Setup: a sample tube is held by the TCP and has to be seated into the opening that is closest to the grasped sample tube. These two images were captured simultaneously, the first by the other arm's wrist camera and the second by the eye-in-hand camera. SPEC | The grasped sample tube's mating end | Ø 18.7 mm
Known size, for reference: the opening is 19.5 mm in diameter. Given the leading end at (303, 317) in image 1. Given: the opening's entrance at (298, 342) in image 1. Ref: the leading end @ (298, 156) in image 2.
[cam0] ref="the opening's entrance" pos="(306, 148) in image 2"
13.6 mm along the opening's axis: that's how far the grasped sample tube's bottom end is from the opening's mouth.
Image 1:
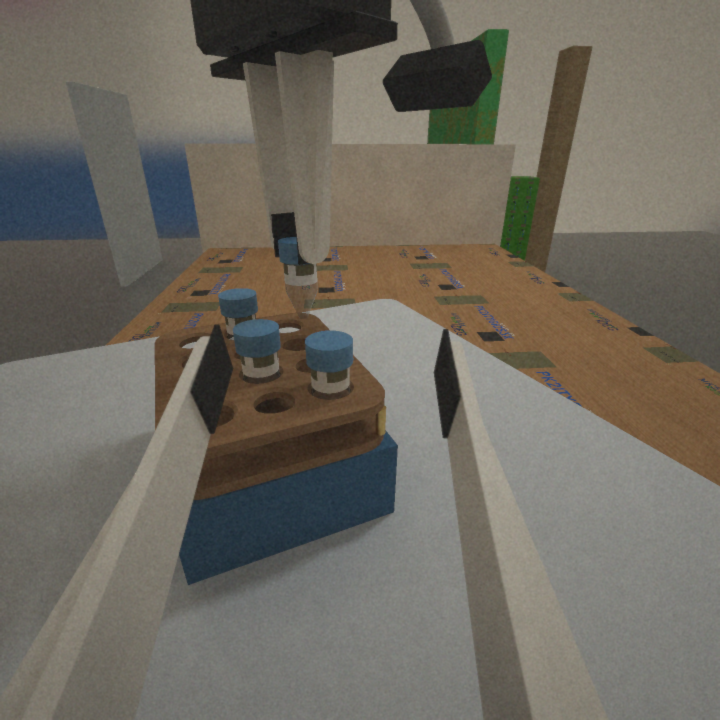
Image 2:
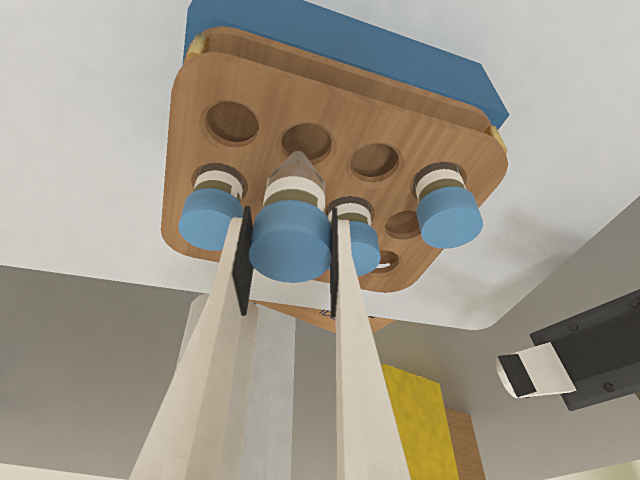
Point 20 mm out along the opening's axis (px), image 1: (296, 311)
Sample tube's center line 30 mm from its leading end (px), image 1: (300, 268)
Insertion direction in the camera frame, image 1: [0.00, 0.89, 0.46]
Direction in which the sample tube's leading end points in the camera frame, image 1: [0.00, 0.90, 0.44]
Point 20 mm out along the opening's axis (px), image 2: (305, 183)
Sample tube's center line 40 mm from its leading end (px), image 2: (291, 242)
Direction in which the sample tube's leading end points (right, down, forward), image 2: [0.01, -0.74, 0.67]
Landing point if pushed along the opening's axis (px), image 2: (299, 133)
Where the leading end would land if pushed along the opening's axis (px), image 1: (304, 338)
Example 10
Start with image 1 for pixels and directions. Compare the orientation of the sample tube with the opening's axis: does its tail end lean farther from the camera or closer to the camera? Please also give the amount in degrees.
Farther, 1.7°
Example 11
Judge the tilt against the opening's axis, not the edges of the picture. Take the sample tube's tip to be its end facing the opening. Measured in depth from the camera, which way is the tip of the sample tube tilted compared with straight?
Toward the camera
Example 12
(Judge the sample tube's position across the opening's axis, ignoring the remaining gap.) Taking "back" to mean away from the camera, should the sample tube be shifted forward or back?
forward
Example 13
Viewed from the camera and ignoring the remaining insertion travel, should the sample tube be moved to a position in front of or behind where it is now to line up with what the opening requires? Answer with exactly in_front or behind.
in_front
